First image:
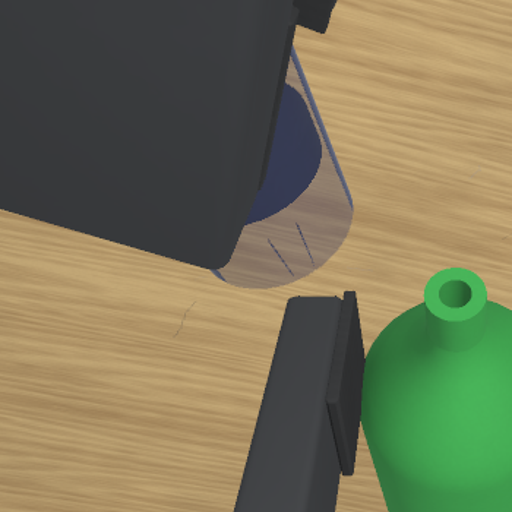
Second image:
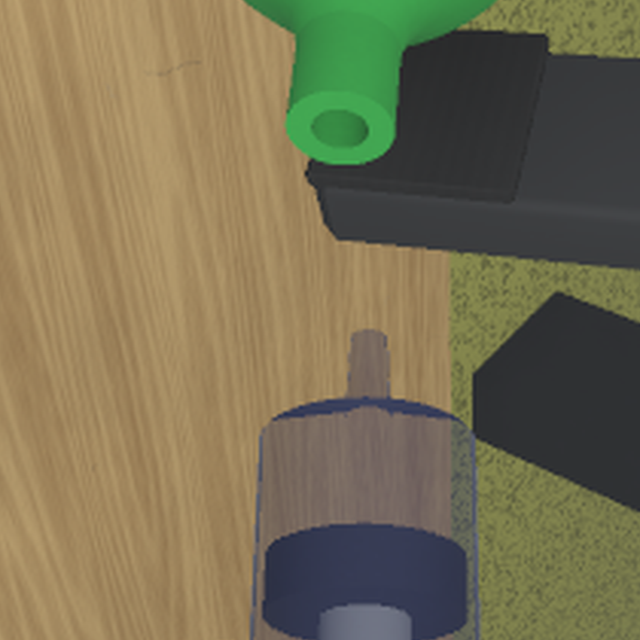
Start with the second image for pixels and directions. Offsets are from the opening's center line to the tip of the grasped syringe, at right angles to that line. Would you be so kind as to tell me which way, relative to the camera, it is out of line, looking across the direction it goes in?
Away from the camera
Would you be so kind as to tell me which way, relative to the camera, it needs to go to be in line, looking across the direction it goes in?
Toward the camera
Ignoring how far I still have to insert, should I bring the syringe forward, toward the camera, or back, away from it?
I should bring it forward.
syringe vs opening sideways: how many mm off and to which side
4.8 mm, right
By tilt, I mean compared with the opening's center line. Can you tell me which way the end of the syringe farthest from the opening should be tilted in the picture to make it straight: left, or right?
Left
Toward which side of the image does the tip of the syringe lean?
Left
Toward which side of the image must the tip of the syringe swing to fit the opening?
Right
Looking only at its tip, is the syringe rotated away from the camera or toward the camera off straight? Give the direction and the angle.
Toward the camera, 5°
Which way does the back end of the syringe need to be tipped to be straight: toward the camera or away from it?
The back end needs to be tipped toward the camera.
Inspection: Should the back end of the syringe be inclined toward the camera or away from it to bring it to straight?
The back end should be inclined 5° toward the camera.
